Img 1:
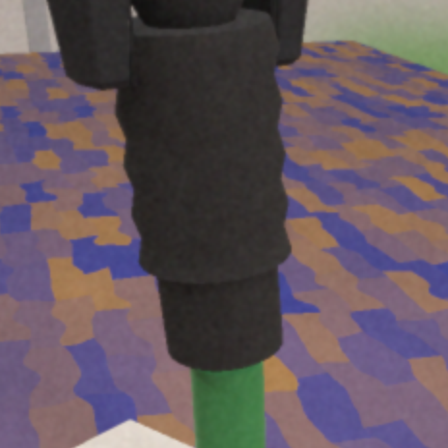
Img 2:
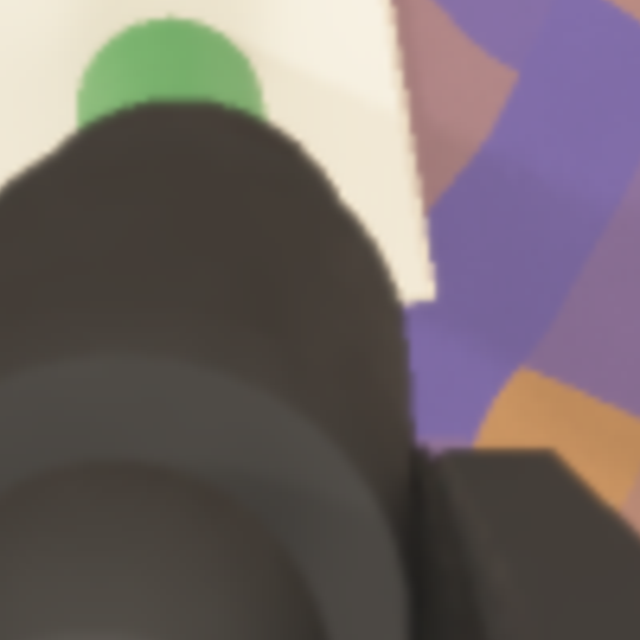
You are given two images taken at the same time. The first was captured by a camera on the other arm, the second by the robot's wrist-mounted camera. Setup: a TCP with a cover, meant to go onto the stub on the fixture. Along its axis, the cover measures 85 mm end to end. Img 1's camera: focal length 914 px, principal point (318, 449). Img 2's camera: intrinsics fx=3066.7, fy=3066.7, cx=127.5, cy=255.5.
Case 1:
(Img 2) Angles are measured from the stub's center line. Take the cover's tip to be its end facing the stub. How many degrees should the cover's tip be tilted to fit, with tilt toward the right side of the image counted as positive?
-4°
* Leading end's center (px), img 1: (225, 344)
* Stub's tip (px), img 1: (226, 359)
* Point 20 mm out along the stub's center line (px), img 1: (222, 272)
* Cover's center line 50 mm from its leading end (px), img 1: (199, 105)
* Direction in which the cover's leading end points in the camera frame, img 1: [0.04, 0.83, 0.55]
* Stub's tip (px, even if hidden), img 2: (181, 253)
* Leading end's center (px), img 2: (181, 268)
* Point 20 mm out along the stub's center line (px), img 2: (188, 338)
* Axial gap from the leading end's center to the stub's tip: 3.7 mm
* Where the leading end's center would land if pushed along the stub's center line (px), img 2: (180, 253)
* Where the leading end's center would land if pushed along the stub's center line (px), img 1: (226, 359)
